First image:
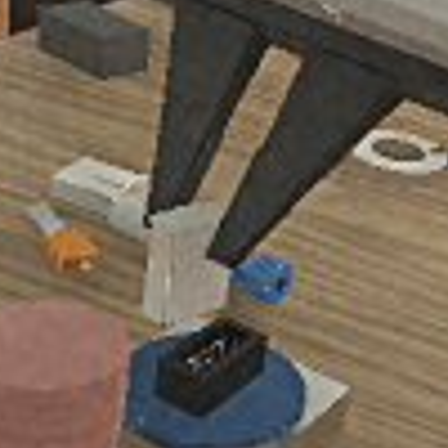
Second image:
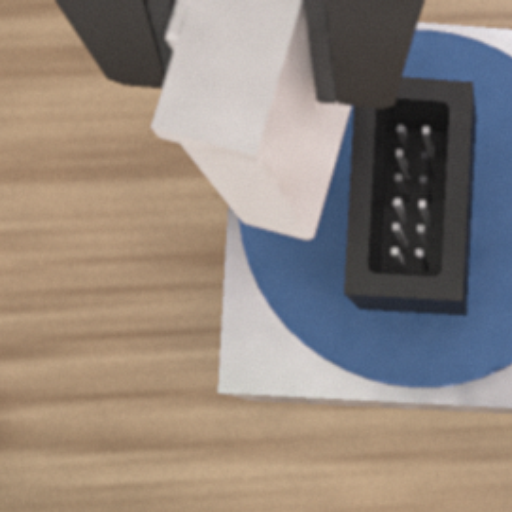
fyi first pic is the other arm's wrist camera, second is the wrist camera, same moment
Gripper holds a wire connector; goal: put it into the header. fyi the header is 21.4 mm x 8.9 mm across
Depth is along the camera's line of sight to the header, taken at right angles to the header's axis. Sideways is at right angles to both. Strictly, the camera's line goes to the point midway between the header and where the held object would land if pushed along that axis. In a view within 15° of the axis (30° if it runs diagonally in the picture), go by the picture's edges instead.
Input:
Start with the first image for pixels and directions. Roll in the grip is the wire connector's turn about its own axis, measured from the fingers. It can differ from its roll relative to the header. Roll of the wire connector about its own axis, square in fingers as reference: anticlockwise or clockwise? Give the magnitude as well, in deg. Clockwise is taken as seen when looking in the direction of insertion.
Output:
12° clockwise
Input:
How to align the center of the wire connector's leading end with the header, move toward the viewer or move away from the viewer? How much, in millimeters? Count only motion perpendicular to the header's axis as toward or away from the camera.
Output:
8.8 mm toward
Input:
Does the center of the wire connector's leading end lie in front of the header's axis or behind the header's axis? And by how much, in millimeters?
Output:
8.8 mm behind
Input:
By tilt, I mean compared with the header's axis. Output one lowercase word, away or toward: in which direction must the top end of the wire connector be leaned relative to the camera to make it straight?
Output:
toward
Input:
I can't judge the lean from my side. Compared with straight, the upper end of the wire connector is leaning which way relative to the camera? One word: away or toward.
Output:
away
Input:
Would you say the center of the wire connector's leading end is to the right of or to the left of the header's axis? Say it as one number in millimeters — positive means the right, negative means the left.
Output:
-8.5
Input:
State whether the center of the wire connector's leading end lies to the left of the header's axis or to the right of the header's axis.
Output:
left
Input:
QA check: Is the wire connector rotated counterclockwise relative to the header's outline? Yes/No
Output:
No
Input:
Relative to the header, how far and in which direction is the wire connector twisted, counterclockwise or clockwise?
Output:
It's twisted 11° clockwise.
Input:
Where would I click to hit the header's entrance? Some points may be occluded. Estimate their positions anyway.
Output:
(214, 346)
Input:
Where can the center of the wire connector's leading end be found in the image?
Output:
(183, 309)
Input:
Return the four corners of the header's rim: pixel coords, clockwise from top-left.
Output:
(173, 357), (225, 322), (253, 335), (202, 371)
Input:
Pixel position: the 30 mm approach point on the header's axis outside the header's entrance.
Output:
(226, 239)
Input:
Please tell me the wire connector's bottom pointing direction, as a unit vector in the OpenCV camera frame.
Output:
[-0.22, 0.87, 0.45]
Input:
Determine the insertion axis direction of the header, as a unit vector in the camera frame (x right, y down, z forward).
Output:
[-0.17, 0.85, 0.50]
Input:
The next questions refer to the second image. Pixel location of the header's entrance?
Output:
(408, 187)
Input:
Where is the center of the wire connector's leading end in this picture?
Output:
(300, 146)
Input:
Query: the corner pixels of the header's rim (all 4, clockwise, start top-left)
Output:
(376, 96), (450, 101), (441, 277), (367, 273)
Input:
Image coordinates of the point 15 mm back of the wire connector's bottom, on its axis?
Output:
(270, 83)
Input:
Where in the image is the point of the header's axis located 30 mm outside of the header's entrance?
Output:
(370, 83)
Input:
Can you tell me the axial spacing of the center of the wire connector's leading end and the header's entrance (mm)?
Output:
4.3
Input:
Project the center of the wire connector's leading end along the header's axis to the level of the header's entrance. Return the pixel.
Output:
(309, 158)
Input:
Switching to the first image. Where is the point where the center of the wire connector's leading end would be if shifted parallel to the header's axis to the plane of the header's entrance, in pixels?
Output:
(182, 323)
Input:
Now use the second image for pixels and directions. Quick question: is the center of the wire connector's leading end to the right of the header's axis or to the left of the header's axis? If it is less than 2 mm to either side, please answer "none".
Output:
left
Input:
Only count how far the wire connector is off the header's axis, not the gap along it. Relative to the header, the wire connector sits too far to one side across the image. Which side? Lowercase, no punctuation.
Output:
left
